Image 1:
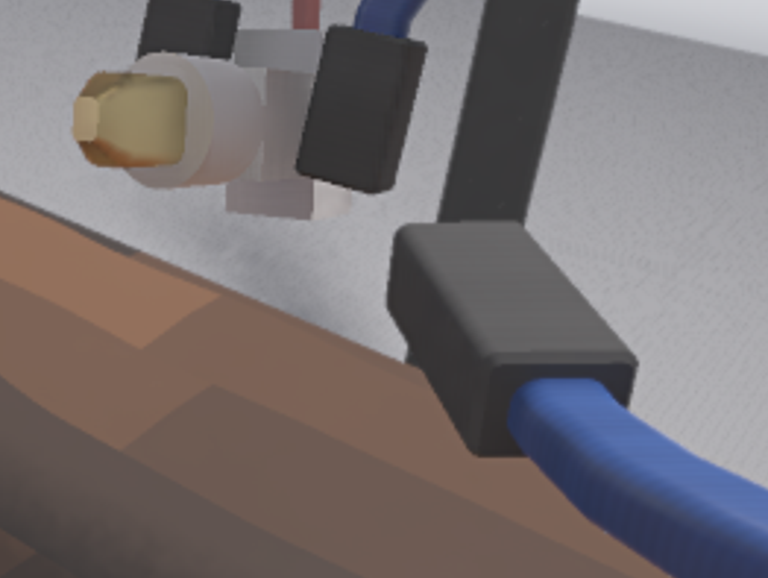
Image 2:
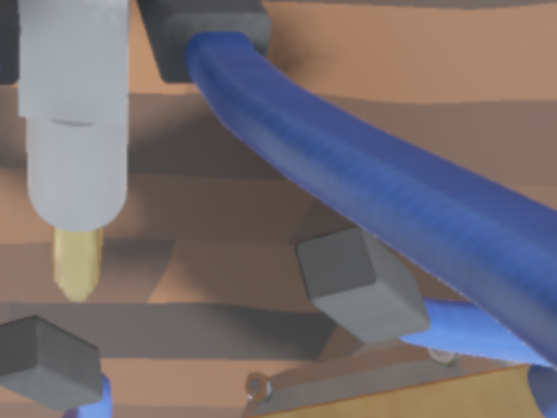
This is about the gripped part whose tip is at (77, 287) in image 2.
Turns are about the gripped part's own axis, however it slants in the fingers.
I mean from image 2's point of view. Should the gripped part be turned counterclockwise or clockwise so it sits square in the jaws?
Counterclockwise

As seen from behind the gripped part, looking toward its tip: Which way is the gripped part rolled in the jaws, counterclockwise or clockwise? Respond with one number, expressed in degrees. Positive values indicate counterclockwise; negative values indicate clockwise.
-11

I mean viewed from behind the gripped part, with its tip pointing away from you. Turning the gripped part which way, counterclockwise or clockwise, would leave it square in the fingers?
Counterclockwise

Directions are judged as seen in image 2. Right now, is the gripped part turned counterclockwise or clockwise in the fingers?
Clockwise

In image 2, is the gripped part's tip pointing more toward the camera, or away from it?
Away
